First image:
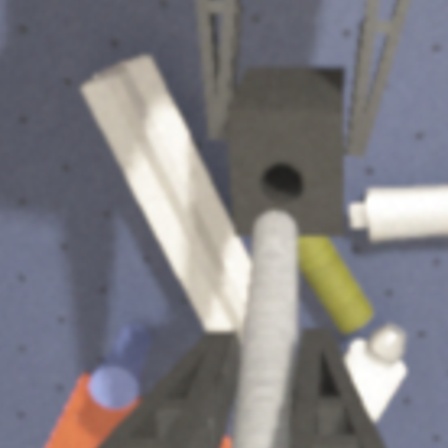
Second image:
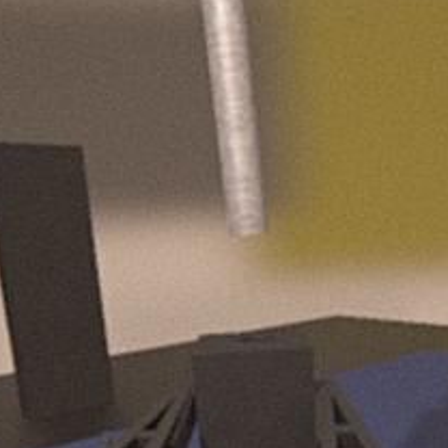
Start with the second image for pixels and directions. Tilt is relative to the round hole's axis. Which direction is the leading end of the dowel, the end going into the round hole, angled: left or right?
right
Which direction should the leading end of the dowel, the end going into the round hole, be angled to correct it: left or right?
left
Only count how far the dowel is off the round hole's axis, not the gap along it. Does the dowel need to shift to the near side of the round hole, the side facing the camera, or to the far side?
near
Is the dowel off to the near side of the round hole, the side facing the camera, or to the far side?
far
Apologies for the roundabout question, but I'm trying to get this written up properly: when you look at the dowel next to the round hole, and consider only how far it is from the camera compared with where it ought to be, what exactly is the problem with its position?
It's too far from the camera
